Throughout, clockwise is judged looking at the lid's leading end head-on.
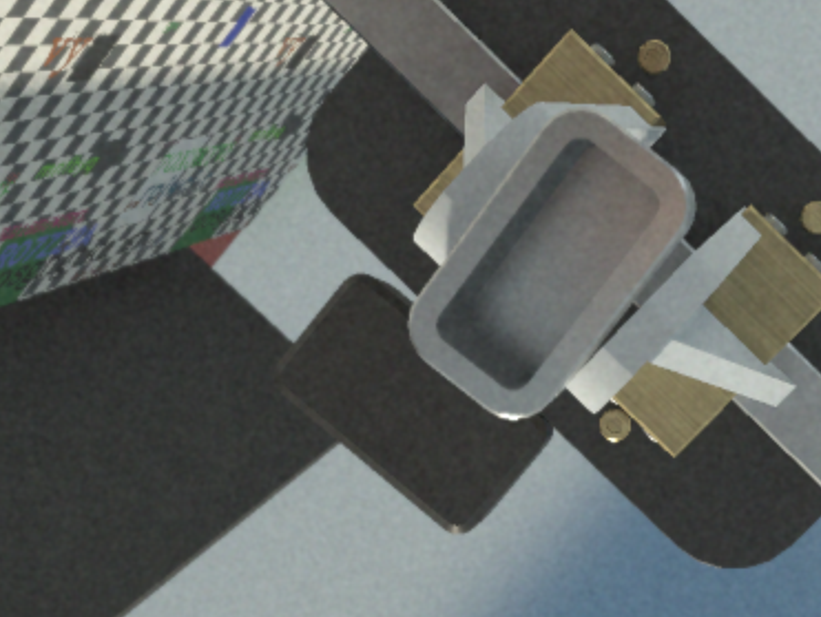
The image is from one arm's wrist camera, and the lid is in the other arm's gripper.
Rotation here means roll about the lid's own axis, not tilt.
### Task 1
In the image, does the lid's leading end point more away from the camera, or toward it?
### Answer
toward
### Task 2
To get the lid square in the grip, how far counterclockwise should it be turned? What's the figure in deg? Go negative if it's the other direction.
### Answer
-6
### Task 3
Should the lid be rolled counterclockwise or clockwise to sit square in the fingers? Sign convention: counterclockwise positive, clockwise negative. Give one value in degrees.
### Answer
-6
